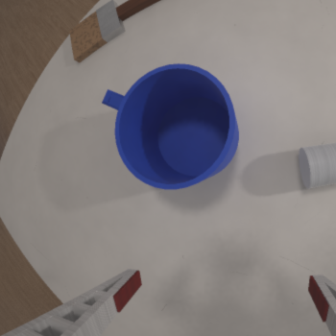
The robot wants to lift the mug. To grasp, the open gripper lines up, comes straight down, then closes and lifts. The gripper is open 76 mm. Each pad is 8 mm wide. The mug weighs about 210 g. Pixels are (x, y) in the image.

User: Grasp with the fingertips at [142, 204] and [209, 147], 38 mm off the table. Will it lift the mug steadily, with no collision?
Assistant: Yes
